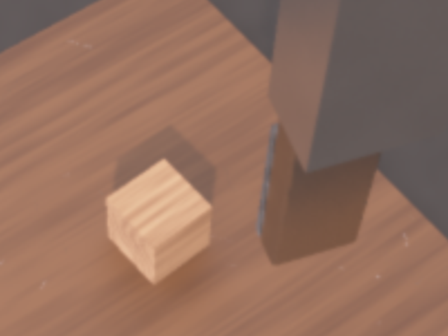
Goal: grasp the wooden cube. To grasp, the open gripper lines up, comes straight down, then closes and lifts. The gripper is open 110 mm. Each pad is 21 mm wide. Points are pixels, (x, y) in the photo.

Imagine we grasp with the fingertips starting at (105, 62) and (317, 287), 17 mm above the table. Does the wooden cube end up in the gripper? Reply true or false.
false
